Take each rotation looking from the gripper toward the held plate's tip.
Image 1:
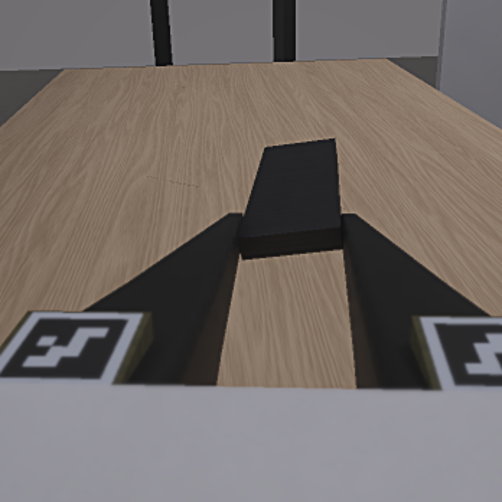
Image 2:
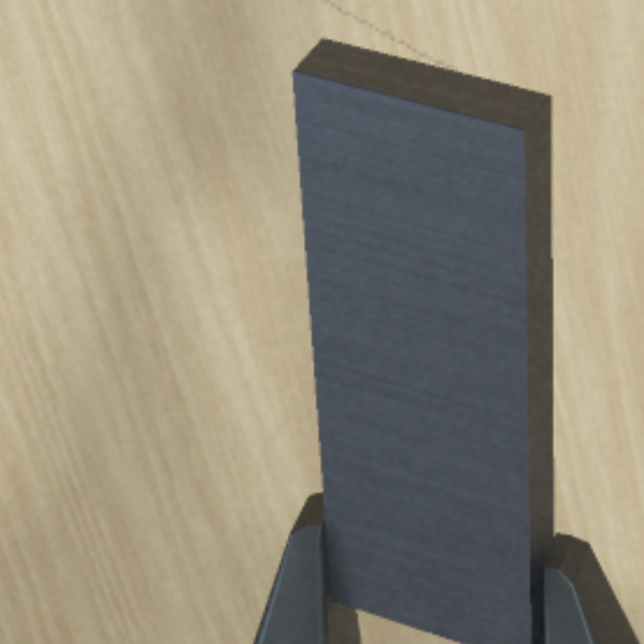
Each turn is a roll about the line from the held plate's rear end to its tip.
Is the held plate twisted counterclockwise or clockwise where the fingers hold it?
Counterclockwise
